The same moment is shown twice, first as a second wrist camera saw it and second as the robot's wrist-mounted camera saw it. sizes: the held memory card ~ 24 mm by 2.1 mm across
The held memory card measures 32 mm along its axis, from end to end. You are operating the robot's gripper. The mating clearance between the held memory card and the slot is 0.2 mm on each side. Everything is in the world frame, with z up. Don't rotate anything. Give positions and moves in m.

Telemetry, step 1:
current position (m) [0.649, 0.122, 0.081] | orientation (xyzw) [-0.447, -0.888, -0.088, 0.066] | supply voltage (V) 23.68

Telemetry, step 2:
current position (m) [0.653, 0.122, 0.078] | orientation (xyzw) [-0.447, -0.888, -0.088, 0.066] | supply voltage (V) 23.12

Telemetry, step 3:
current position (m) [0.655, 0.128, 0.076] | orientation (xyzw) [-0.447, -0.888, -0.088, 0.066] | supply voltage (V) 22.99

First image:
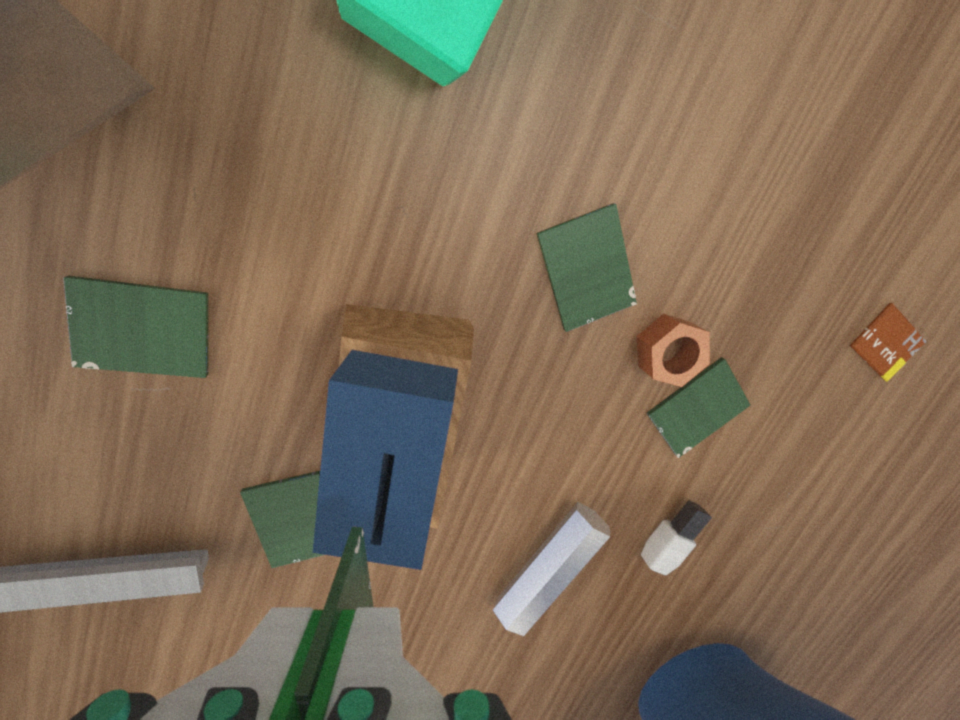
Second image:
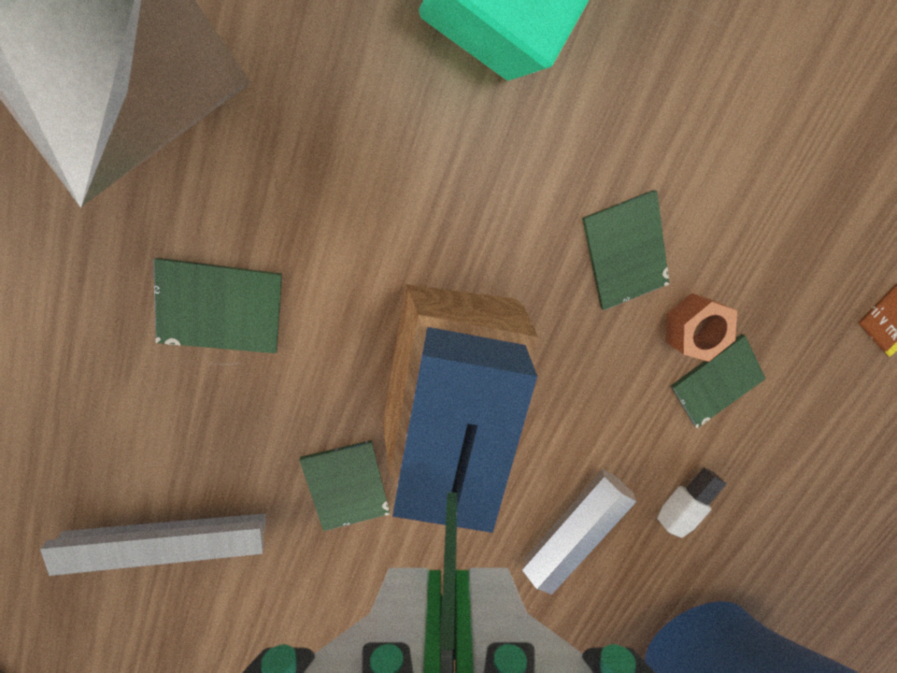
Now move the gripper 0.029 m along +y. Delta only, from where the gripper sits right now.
[0.000, 0.029, 0.000]
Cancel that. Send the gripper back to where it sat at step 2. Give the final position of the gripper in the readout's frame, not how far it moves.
[0.653, 0.122, 0.078]
